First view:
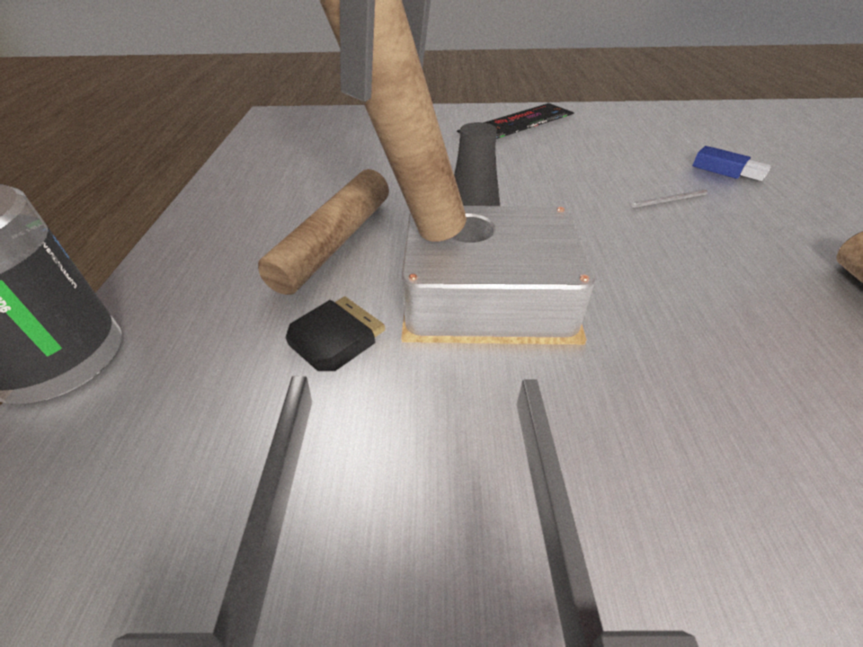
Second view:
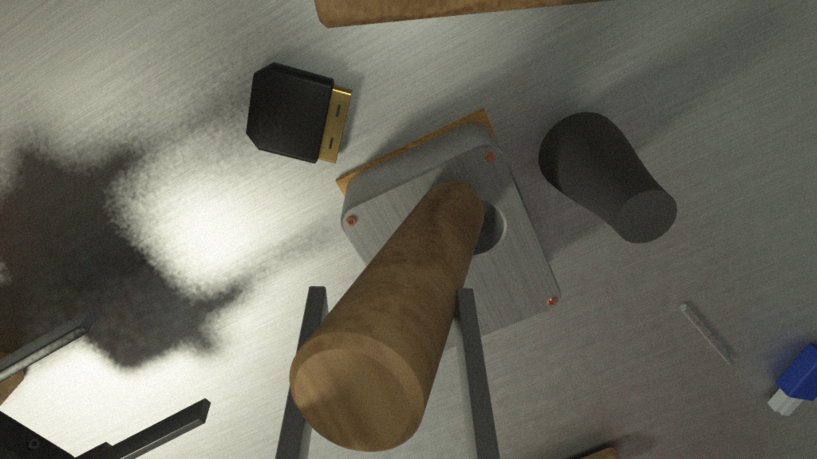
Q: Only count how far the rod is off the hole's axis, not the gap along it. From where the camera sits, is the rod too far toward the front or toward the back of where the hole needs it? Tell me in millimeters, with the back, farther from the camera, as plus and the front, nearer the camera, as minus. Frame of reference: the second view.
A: -12.7 mm
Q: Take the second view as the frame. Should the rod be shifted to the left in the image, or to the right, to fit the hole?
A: It should be shifted to the right.
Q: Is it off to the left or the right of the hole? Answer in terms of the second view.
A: left
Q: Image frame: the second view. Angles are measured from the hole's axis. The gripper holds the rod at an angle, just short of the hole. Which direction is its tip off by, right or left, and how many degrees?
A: Right, 12 degrees
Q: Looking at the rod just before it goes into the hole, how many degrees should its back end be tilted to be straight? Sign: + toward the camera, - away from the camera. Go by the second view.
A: -14°
